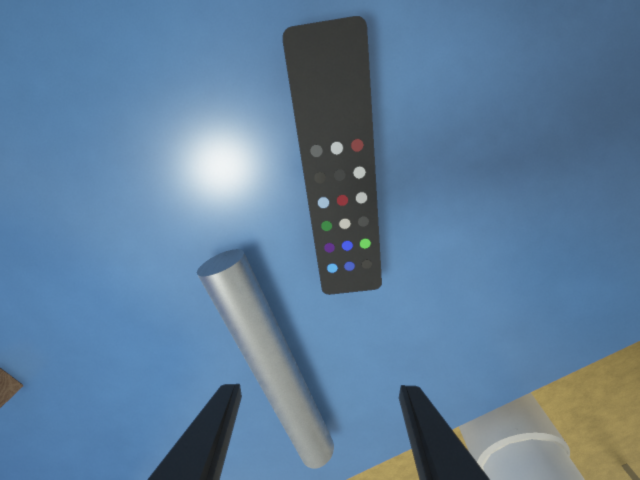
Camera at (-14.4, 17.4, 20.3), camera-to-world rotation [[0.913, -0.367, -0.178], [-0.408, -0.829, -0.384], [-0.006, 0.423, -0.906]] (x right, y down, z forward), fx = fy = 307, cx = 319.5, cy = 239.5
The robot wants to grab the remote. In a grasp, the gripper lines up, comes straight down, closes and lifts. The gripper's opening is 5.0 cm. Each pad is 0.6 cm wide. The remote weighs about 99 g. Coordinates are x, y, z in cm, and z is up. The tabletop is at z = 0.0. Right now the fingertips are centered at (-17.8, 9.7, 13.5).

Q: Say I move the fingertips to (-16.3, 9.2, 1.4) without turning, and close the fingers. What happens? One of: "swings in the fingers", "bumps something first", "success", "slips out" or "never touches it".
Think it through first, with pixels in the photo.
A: Open fingertips: (307, 232) and (381, 233)
Their height above the table: 1.4 cm
Way in: clear.
The fingers overlap it by 0.3 cm from their tips.
Width at the pads: 4.4 cm
Once gripped, the pads press on it about 5° from head-on.
Weight: about 99 g
Center of mass: (339, 178), 3.6 cm horizontally from the middle of where it's gripped
The pads can hold that.
Answer: success
